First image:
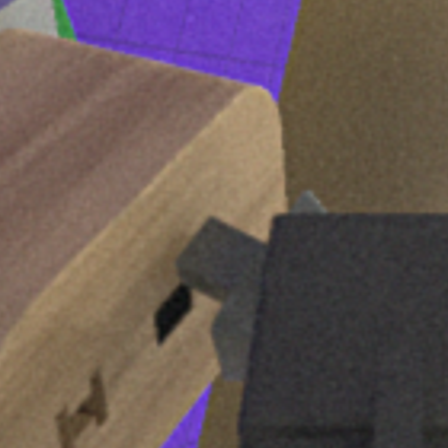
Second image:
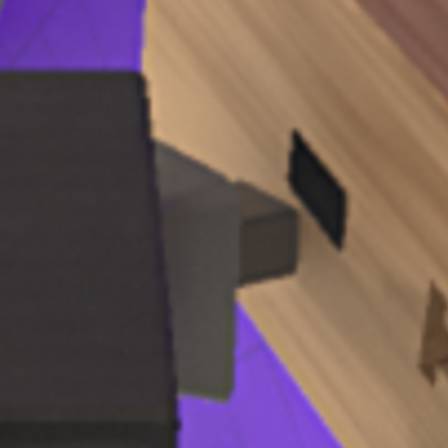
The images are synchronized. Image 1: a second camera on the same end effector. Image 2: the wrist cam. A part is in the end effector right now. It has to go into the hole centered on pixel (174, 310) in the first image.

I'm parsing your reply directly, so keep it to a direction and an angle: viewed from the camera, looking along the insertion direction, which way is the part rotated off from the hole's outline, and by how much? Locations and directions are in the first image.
counterclockwise 19°
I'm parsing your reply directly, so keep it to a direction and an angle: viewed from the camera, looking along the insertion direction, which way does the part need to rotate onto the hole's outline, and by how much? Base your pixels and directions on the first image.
clockwise 19°
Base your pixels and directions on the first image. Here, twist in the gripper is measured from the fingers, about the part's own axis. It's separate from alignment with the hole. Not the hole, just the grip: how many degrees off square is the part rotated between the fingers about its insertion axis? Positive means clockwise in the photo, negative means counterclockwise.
-19°
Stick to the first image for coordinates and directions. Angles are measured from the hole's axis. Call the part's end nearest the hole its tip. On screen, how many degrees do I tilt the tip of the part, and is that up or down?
10°, down
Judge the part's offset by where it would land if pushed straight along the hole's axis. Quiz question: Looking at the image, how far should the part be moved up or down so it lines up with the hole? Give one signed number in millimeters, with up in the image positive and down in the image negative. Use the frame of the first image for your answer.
-6.1 mm
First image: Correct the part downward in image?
Yes
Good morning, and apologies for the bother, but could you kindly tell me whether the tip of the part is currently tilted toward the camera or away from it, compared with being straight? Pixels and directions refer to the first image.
Toward
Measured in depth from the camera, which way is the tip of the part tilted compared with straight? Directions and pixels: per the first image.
Toward the camera
